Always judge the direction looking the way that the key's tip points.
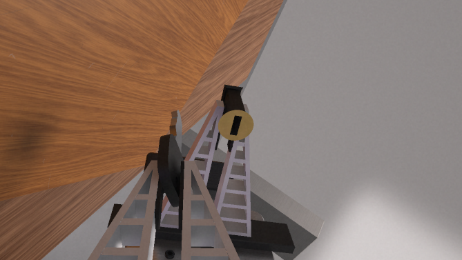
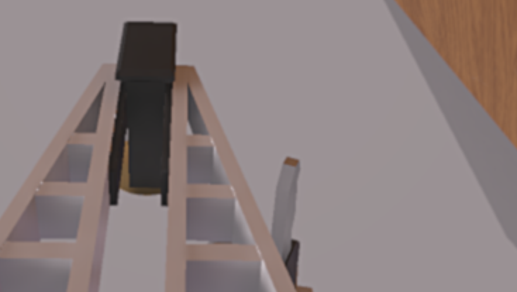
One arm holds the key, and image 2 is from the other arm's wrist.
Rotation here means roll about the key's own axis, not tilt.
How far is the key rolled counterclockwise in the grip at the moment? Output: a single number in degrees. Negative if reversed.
15
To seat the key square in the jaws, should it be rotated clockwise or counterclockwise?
Clockwise
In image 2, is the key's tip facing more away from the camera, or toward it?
Toward
